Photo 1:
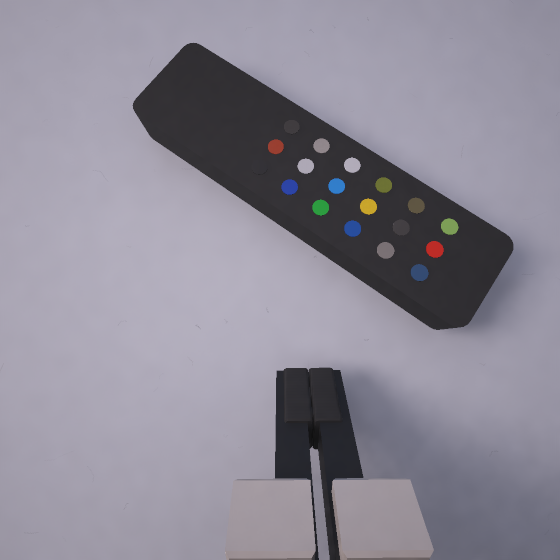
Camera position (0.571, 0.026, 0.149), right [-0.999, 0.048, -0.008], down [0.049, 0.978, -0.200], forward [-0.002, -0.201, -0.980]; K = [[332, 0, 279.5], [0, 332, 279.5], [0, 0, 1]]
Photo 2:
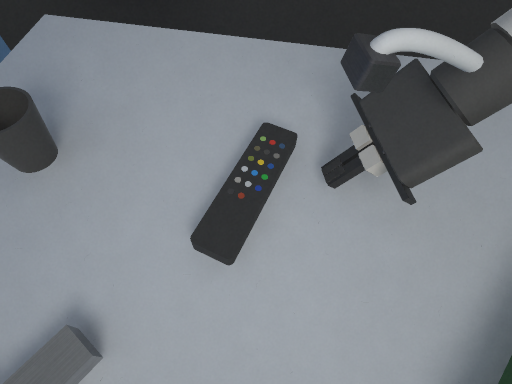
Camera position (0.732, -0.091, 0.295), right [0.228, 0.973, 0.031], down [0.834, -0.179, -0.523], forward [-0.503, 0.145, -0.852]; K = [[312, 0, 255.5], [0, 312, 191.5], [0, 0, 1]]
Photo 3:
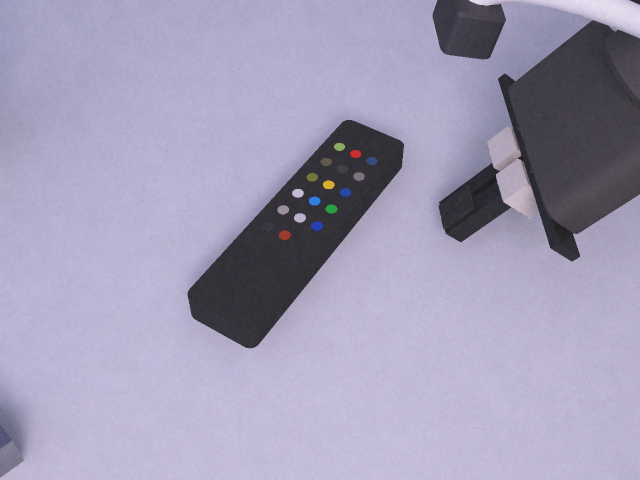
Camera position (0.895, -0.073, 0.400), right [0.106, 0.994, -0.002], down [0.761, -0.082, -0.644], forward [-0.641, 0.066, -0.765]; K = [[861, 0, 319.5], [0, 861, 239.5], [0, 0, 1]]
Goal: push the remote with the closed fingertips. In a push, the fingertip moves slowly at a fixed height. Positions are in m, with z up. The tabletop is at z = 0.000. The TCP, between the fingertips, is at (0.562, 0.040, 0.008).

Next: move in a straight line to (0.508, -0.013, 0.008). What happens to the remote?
It slides, and turns counterclockwise by about 20° (seen from above).
